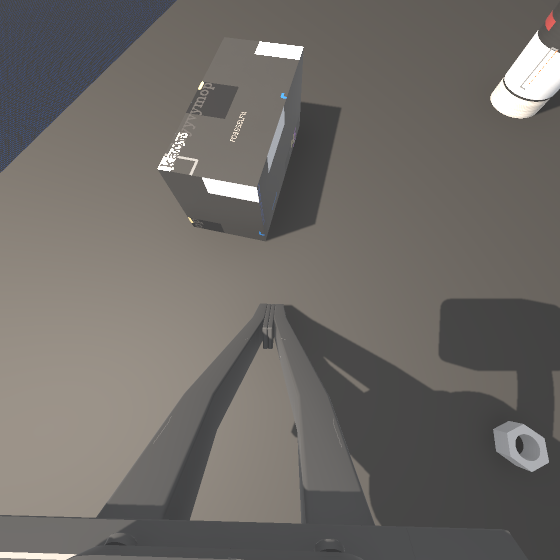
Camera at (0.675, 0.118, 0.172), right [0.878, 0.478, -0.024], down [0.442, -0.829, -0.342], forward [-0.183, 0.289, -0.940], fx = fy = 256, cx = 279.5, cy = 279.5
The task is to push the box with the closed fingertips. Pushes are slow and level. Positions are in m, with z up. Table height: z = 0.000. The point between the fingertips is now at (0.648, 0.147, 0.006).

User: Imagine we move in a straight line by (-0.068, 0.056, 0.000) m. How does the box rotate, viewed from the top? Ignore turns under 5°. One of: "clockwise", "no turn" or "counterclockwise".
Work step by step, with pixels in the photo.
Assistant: The push goes from (271, 312) to (230, 208).
In the photo, it goes mostly up.
The center of mass is at (245, 142). Projected to the push's height, it's at (249, 166).
The push's line passes left of the center of mass.
Pushing up, left of the center of mass, turns it clockwise.
Answer: clockwise

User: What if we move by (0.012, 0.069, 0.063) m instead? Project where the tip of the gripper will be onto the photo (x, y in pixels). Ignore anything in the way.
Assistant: (353, 176)

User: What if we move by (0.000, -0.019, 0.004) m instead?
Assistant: (256, 336)
